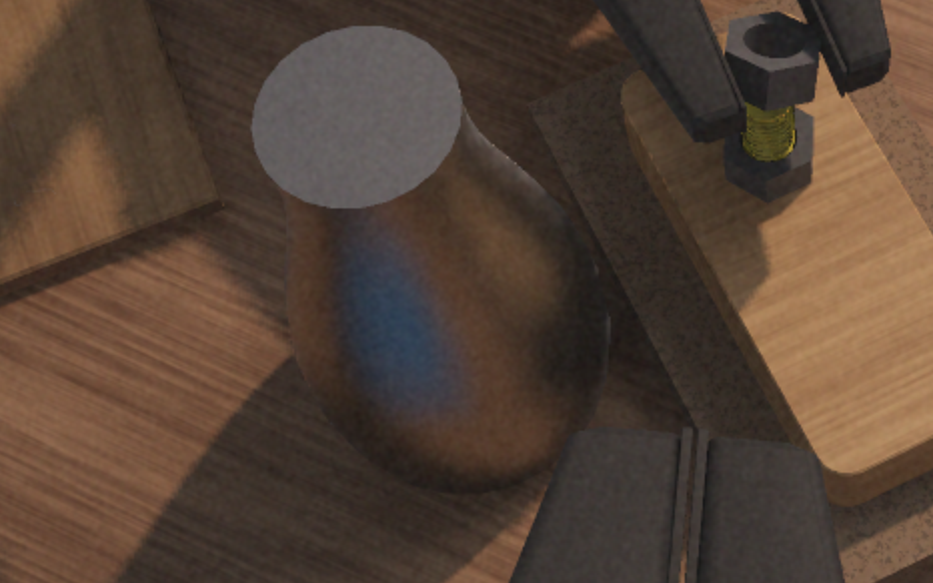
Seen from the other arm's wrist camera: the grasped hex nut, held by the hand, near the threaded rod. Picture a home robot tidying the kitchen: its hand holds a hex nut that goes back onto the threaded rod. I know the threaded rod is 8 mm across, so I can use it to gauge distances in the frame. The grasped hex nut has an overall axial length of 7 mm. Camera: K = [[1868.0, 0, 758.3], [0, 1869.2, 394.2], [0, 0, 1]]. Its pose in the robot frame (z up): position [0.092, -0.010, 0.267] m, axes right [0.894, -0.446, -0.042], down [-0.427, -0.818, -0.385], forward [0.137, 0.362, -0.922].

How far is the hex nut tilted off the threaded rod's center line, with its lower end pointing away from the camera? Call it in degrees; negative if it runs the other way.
-23
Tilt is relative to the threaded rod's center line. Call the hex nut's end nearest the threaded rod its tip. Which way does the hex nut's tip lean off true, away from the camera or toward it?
Toward
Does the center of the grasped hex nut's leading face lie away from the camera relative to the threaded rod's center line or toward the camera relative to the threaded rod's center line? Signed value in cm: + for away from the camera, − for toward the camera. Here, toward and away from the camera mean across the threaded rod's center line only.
0.0
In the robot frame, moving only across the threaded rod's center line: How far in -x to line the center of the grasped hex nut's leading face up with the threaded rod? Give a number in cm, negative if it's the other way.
0.1
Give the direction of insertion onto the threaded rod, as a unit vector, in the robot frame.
[0.00, 0.00, -1.00]
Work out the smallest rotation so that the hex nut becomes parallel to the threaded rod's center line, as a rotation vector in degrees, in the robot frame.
[17, -17, 0]
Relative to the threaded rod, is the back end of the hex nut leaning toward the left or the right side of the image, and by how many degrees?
Toward the right side, 9 degrees
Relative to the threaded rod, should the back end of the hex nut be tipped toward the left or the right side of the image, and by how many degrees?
Toward the left side, 9 degrees
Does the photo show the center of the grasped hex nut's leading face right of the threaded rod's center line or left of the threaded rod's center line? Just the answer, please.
right
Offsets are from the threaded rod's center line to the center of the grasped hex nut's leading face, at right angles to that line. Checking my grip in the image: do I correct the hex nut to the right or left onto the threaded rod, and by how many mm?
Left, 1 mm
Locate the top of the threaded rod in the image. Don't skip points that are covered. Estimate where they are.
(765, 96)
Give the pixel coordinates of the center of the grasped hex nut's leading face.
(769, 82)
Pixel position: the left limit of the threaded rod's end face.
(738, 98)
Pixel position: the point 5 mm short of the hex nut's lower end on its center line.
(772, 51)
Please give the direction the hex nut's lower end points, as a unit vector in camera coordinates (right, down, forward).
[-0.09, 0.71, 0.70]
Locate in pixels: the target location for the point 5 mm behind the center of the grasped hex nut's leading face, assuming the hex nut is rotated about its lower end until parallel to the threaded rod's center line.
(768, 62)
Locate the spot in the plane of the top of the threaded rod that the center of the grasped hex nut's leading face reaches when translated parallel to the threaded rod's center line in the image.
(770, 97)
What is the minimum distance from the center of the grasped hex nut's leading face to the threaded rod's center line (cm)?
0.1 cm
